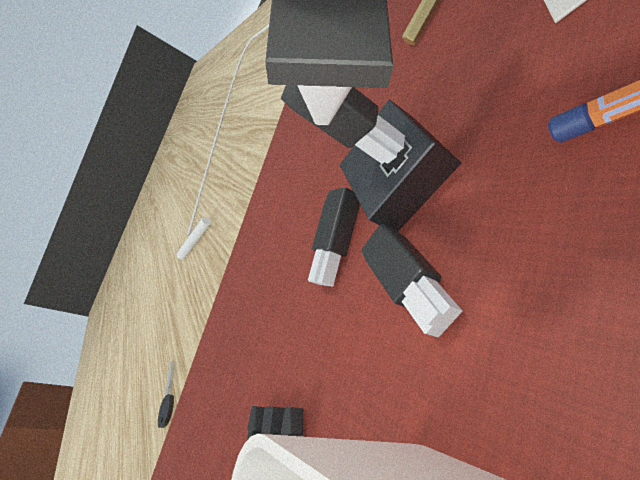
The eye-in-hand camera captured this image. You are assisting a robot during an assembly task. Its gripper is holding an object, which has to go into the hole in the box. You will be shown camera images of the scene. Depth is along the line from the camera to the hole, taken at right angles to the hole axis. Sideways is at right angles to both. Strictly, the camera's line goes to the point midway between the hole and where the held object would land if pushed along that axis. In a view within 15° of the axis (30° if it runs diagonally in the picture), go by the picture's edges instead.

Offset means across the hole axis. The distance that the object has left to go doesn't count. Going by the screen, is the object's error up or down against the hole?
The error is up on the screen.

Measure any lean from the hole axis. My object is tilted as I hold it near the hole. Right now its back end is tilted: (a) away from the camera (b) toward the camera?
a

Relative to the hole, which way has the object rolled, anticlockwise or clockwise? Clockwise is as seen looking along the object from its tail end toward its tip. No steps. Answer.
Clockwise

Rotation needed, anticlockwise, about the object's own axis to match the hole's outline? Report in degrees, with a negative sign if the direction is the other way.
+28.0

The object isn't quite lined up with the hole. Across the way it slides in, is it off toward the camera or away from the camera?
away

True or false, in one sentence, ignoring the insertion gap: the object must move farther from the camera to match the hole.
False, it must not move farther from the camera.
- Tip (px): (393, 150)
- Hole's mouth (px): (395, 157)
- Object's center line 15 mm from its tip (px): (363, 128)
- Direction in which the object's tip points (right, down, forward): [0.81, 0.43, 0.40]

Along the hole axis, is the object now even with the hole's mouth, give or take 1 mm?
Yes
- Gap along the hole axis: 0.9 mm
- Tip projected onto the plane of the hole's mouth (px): (395, 151)
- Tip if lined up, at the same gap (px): (393, 156)
